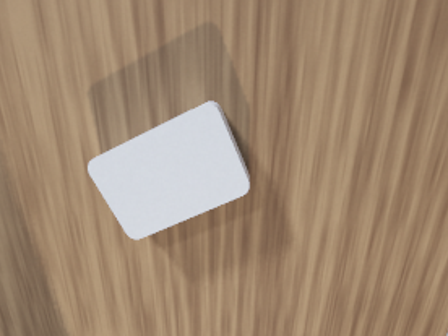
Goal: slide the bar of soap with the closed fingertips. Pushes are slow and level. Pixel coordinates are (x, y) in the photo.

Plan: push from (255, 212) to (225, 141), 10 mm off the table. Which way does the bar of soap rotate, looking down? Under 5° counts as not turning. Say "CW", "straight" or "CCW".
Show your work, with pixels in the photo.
In the photo, it goes mostly up.
The center of mass is at (172, 172).
The push's line passes right of the center of mass.
Pushing up, right of the center of mass, turns it counterclockwise.
Answer: CCW
